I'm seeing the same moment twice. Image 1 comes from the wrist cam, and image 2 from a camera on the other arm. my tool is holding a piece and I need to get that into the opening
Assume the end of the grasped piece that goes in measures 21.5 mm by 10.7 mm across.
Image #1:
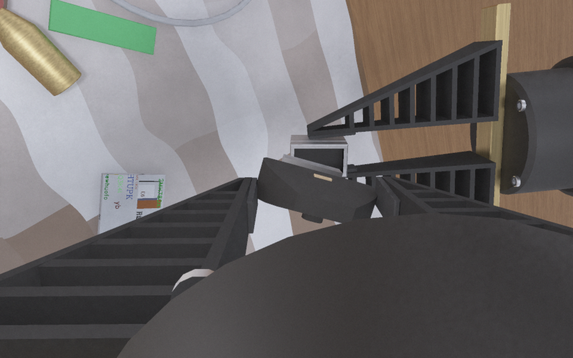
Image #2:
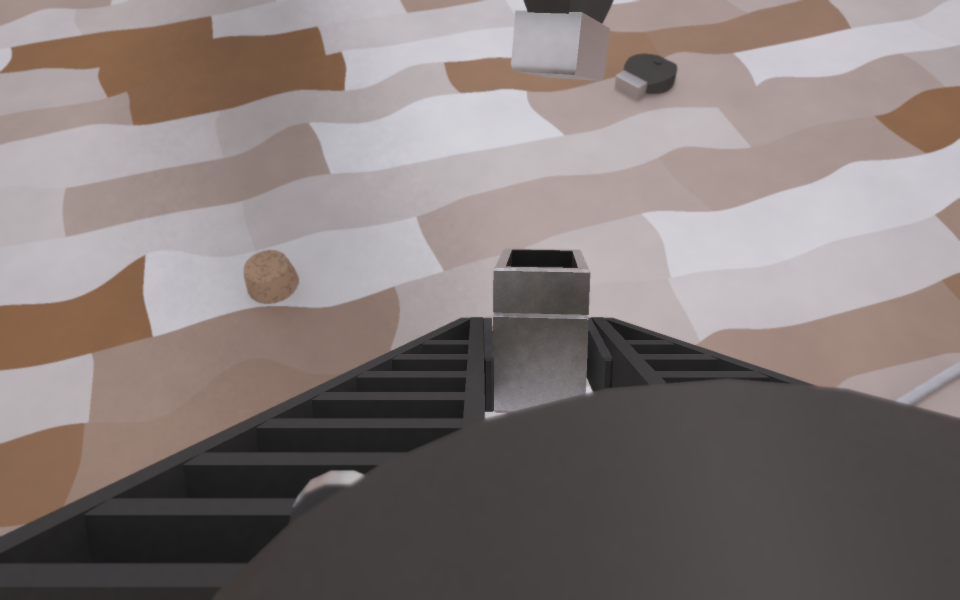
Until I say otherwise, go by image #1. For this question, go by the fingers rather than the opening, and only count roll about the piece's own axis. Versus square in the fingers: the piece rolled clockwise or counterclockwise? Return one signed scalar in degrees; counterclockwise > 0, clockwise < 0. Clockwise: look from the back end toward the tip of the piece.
-16
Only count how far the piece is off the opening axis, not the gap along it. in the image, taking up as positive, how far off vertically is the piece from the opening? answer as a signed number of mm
+2 mm
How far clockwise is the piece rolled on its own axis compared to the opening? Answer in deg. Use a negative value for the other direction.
16
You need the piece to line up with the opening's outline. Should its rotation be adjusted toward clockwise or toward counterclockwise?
It should be adjusted toward counterclockwise.
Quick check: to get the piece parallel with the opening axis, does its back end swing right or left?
Left
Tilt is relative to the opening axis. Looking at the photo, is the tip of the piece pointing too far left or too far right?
It's pointing too far left.
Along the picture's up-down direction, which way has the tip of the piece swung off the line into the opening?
Downward
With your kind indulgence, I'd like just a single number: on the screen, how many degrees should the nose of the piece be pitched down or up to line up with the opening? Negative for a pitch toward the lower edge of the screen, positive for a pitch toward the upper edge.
+4°
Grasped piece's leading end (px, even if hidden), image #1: (307, 174)
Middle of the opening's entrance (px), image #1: (318, 160)
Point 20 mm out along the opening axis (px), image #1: (321, 173)
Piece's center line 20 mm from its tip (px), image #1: (313, 186)
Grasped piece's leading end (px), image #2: (560, 76)
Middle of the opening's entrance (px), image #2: (541, 257)
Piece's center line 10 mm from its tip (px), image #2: (566, 14)
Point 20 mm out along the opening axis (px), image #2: (544, 139)
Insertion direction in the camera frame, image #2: [-0.01, 0.98, 0.20]
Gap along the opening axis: 31 mm
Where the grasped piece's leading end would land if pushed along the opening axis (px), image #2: (555, 253)
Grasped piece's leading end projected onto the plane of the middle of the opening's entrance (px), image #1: (305, 155)
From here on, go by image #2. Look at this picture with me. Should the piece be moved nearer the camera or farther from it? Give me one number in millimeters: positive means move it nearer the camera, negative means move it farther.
+6 mm
